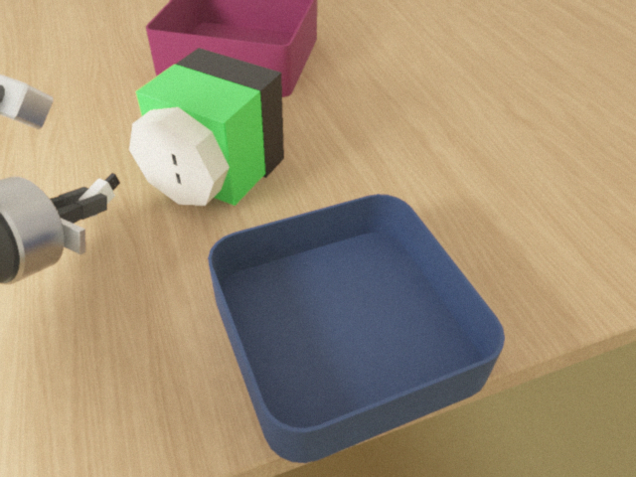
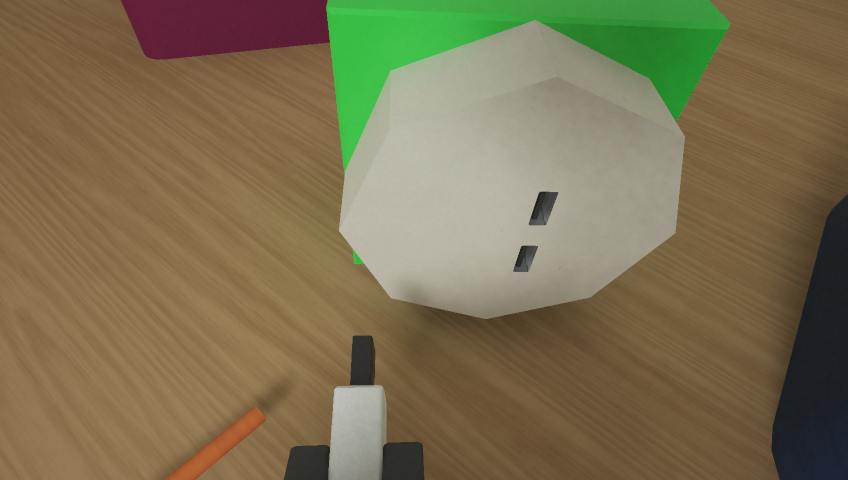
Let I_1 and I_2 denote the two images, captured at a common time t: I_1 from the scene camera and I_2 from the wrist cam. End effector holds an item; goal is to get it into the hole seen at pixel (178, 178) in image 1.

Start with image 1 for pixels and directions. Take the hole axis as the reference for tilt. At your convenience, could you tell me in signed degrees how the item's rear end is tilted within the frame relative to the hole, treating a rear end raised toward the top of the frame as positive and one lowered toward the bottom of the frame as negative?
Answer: -6°
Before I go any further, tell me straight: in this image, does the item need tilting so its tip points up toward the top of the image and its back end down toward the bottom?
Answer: No
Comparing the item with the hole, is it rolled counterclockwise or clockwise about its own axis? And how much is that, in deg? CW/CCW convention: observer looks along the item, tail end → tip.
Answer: 2° counterclockwise
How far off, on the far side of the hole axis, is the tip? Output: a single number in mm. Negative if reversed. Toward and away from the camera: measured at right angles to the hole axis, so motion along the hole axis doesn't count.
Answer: 28.4
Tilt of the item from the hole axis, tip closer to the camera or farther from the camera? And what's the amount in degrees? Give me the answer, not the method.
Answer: 6° closer
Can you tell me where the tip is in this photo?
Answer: (116, 177)
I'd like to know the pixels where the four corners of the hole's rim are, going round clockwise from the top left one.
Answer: (174, 172), (179, 174), (181, 184), (177, 183)
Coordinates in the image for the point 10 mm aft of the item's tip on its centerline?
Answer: (108, 185)
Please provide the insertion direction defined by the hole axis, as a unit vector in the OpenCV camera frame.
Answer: [0.47, -0.63, 0.62]
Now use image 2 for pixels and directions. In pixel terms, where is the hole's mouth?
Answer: (525, 259)
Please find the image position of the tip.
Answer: (364, 343)
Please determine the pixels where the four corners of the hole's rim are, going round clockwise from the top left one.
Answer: (521, 245), (538, 245), (528, 271), (512, 271)
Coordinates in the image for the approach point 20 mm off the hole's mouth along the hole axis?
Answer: (538, 319)
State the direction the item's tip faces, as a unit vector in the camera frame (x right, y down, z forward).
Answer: [-0.03, -0.86, 0.51]
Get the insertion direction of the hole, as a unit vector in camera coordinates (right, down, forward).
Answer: [-0.04, -0.77, 0.63]
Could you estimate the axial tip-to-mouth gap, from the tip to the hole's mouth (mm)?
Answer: 28.1
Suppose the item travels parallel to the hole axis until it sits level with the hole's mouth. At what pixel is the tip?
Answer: (369, 251)
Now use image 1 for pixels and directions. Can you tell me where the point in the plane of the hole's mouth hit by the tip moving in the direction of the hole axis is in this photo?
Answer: (138, 160)
